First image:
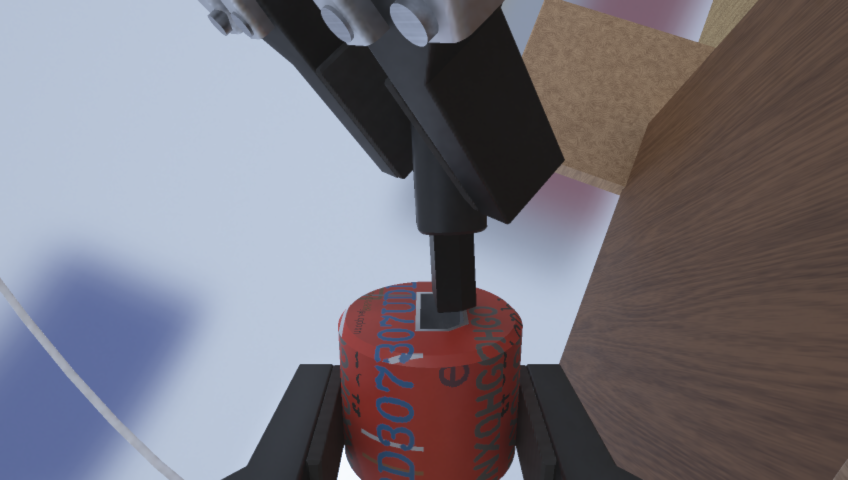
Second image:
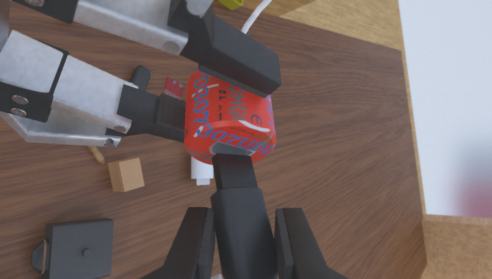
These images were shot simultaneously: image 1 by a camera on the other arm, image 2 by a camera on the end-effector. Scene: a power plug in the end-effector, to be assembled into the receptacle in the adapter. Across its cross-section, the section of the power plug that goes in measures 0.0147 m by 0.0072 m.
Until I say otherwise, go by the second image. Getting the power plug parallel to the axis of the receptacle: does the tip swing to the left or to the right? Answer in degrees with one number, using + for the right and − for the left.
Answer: 8
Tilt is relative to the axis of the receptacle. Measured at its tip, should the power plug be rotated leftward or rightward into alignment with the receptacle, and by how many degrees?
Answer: Rightward, 8°
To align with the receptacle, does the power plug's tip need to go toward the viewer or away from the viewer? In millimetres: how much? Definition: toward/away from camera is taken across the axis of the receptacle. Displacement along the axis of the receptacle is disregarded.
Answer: toward, 3 mm
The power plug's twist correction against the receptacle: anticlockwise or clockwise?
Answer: The twist correction is clockwise.
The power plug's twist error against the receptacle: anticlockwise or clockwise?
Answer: The twist error is anticlockwise.
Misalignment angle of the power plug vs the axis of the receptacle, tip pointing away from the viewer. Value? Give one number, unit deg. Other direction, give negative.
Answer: -2
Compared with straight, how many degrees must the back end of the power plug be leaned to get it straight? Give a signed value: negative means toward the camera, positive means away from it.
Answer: -2°
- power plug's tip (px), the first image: [453, 300]
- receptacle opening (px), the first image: [441, 310]
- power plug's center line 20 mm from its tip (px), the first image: [448, 193]
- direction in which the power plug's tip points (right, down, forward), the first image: [0.05, 0.98, 0.17]
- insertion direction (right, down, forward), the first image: [0.00, 0.95, 0.30]
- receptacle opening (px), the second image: [230, 151]
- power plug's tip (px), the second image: [229, 158]
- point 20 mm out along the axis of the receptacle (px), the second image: [232, 203]
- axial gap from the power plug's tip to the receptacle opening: 2 mm
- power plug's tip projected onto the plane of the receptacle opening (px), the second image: [229, 154]
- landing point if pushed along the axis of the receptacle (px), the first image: [453, 307]
